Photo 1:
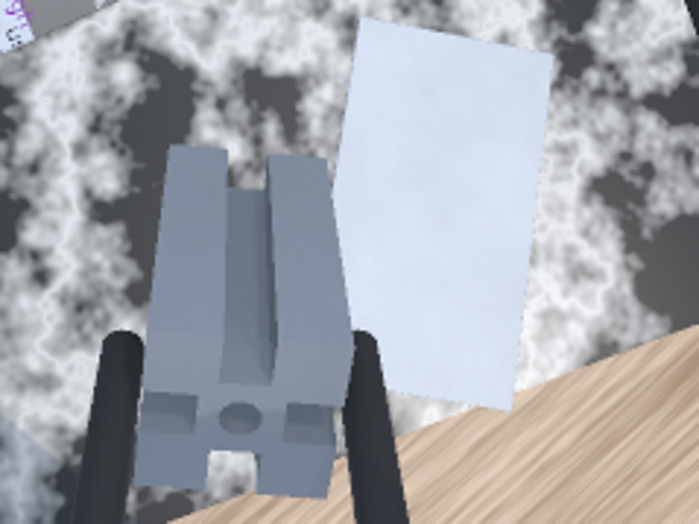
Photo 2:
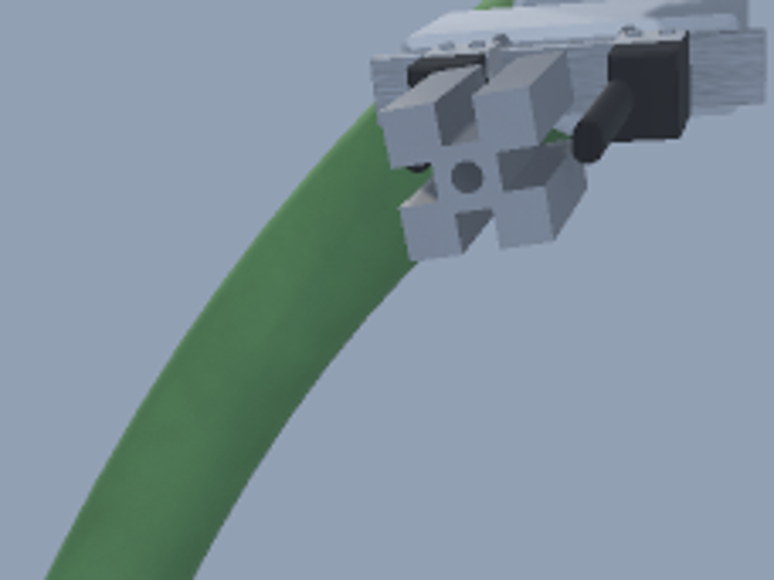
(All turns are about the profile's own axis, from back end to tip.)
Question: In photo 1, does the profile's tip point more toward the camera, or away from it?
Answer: away
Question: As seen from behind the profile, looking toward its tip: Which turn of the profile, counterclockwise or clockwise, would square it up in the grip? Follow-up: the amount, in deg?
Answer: counterclockwise, 5.8°
